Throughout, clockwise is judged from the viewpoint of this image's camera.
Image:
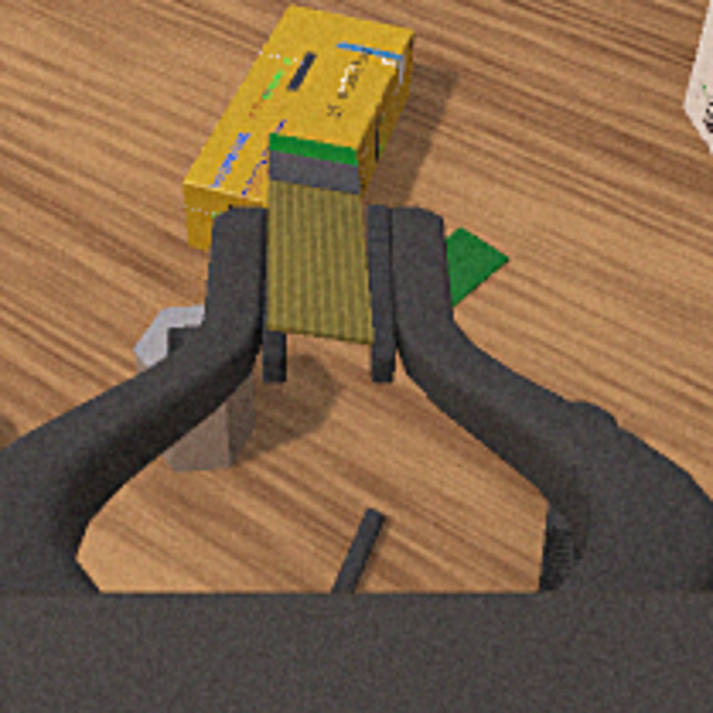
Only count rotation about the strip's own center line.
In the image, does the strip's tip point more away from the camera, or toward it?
Away
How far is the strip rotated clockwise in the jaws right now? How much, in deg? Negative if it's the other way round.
14
